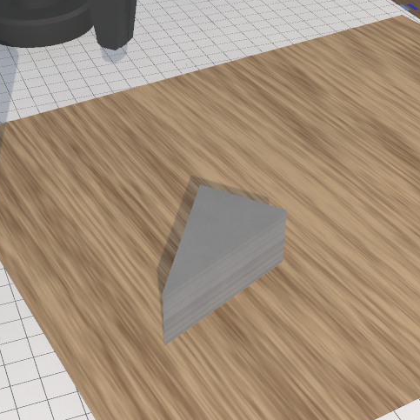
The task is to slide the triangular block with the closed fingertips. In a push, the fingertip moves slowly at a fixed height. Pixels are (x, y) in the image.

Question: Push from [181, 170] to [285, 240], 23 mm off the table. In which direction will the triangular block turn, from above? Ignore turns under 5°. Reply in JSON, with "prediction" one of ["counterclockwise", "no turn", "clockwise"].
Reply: {"prediction": "clockwise"}
